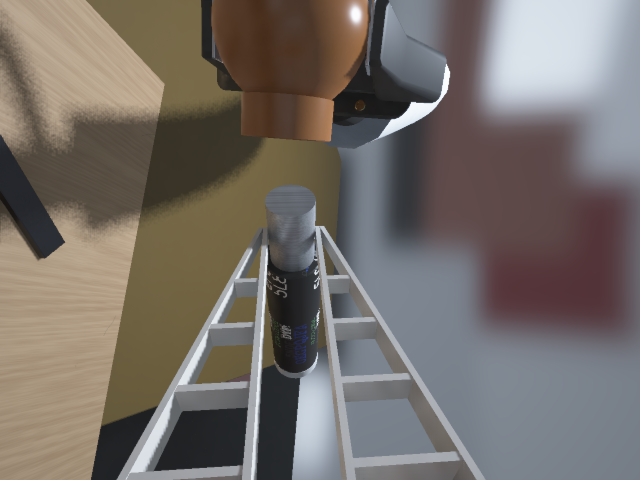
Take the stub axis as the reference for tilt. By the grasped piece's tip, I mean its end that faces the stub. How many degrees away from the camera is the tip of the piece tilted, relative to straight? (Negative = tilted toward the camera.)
-28°
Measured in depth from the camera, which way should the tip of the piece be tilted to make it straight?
Away from the camera
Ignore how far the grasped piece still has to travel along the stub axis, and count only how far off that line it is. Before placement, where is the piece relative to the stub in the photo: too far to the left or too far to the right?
It's too far to the left.
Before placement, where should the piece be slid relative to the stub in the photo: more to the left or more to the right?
It should be slid more to the right.
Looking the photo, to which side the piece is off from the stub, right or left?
Left
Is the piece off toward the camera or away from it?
toward
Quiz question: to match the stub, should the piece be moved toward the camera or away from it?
Away from it
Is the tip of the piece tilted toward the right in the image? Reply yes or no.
no
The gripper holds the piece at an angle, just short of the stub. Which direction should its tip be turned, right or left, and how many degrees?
Right, 5 degrees
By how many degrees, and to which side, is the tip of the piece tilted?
5° to the left
